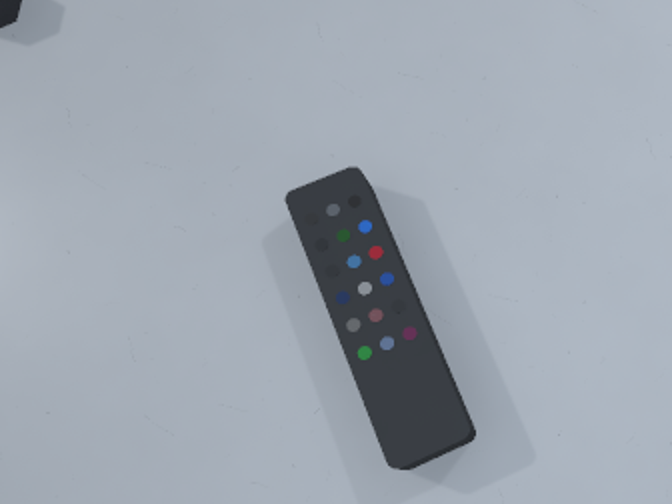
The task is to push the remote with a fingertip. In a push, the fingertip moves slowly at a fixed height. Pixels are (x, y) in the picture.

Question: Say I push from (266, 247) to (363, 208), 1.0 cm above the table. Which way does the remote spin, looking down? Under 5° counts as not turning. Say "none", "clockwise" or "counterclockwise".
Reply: clockwise
